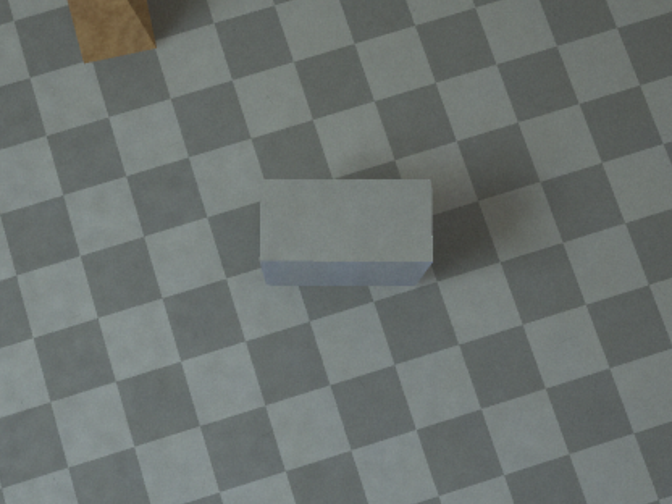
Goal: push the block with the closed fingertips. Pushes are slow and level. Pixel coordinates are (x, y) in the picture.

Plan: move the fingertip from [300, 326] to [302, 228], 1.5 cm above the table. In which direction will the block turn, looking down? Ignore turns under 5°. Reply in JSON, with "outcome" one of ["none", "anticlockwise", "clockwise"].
{"outcome": "clockwise"}
